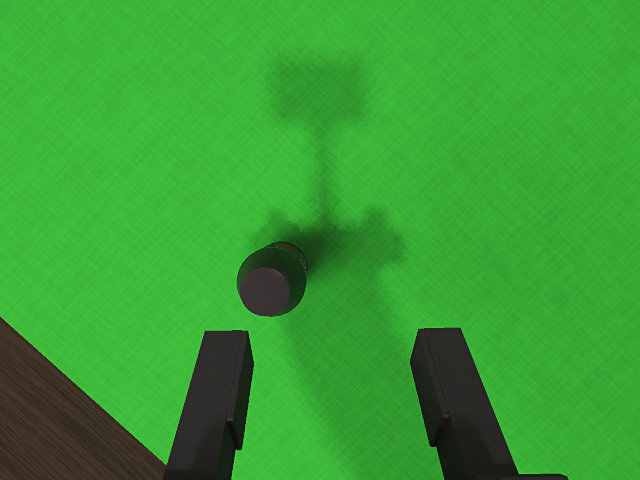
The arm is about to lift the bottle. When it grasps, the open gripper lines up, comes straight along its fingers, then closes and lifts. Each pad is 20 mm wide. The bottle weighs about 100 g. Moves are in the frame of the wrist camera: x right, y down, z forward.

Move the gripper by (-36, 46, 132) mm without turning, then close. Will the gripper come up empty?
Yes

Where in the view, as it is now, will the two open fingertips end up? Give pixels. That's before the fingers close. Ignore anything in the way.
(235, 358) and (317, 357)

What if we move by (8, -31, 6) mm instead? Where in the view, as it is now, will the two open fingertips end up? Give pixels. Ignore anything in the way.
(276, 262) and (430, 260)
